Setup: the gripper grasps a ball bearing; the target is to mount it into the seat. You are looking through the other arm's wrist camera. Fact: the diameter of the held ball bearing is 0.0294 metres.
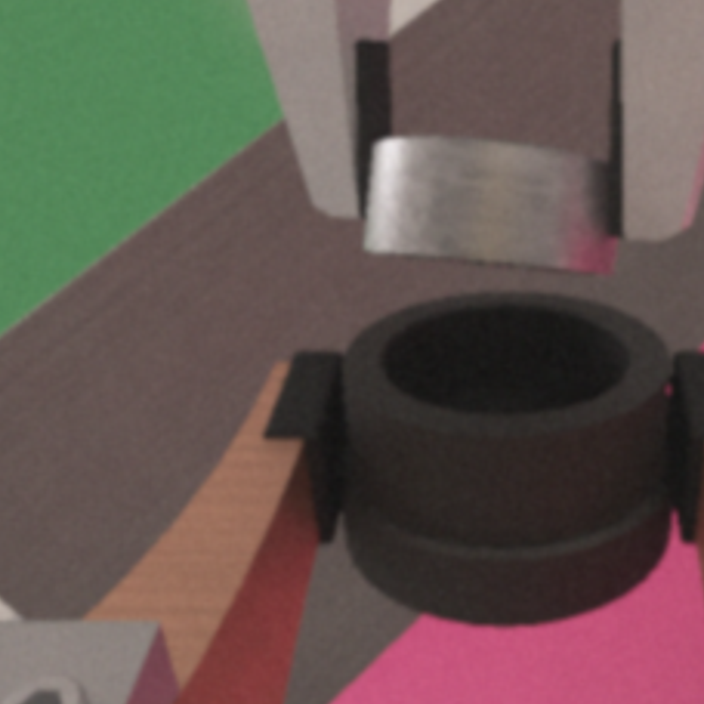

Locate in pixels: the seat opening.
(506, 352)
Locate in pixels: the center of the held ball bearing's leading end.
(489, 263)
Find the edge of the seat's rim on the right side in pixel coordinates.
(628, 350)
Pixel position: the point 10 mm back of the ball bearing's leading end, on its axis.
(497, 179)
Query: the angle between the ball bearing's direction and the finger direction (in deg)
13.7 degrees
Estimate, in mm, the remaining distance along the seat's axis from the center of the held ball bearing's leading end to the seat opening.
11.1 mm
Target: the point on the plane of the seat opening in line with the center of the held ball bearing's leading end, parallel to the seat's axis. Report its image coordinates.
(491, 349)
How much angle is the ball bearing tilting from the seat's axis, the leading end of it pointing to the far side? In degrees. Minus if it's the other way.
-21.8
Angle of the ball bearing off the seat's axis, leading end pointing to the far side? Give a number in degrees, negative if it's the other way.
-21.8
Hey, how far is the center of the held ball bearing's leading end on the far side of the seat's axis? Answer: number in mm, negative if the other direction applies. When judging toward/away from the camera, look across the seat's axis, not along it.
+1.0
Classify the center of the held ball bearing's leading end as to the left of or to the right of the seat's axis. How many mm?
Left, 1.9 mm
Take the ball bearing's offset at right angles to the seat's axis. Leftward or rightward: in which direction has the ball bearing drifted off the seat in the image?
Leftward
